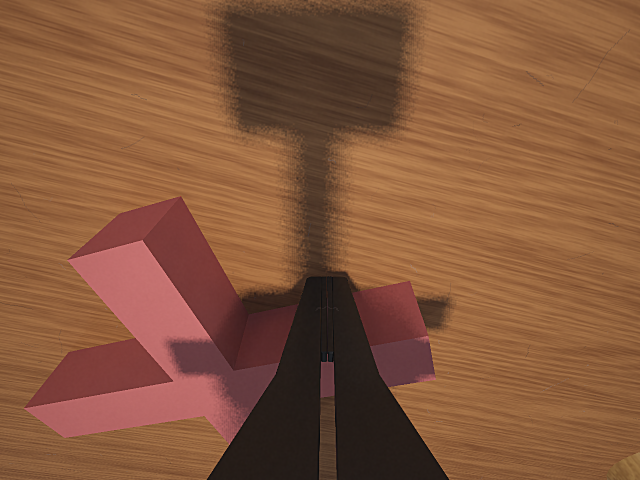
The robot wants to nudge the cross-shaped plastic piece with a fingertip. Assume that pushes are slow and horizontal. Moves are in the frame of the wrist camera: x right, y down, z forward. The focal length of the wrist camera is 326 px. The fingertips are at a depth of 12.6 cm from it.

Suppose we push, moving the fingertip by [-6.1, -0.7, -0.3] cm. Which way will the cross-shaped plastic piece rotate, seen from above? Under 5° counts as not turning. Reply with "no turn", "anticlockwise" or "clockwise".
anticlockwise

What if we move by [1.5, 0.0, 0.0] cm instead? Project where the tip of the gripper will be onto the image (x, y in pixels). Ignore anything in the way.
[366, 280]

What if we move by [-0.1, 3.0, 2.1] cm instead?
[323, 340]

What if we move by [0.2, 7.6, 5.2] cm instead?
[327, 407]
